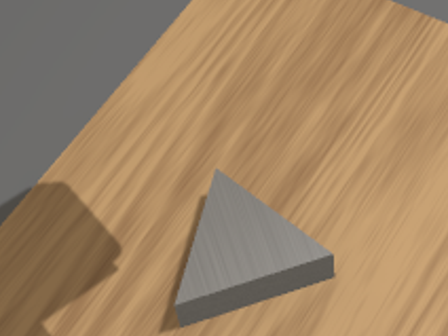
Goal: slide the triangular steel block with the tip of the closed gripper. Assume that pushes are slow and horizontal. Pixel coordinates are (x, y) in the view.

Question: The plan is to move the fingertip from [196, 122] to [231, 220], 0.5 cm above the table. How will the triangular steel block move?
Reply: It slides along with almost no turn.
